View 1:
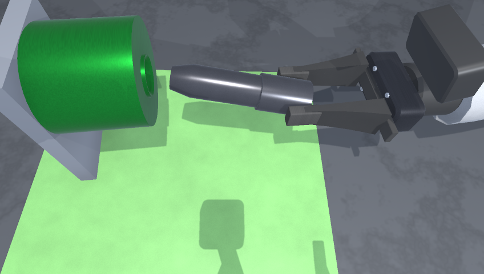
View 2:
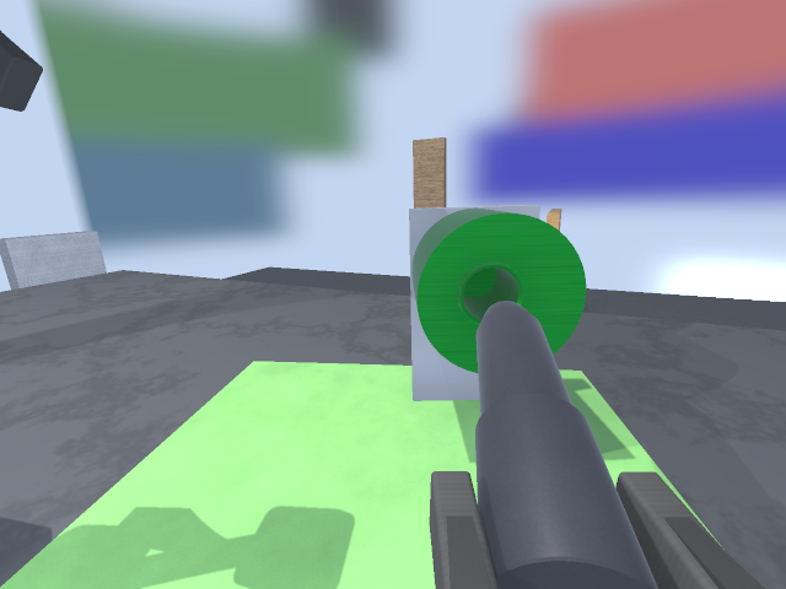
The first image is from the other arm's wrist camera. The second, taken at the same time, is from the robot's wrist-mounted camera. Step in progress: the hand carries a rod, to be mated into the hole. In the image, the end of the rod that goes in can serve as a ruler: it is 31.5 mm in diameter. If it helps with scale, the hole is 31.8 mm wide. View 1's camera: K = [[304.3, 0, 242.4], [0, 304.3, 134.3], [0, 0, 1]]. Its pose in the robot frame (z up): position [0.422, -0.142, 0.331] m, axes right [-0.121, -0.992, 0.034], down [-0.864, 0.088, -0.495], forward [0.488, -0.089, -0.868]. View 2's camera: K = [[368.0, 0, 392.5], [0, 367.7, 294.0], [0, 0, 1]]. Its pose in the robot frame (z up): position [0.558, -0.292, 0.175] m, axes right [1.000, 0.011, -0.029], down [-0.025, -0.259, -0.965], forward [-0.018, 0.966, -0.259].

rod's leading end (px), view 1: (171,77)
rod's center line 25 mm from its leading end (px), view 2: (510,344)
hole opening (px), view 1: (149,75)
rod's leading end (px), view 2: (505,319)
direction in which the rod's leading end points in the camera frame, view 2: [0.17, -0.41, 0.90]
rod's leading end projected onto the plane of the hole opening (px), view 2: (496,309)

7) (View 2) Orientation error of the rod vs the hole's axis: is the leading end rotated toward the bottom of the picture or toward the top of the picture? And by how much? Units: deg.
9 deg up
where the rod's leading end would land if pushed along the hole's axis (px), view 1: (151,79)

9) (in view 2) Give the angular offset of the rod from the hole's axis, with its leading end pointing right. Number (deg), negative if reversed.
9

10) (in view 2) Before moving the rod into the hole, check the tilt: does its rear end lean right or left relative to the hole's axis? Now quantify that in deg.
9 deg left
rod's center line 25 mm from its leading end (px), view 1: (198,81)

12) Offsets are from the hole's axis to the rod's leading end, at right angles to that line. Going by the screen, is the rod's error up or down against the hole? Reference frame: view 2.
The error is down on the screen.
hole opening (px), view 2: (491,295)
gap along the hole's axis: 18 mm
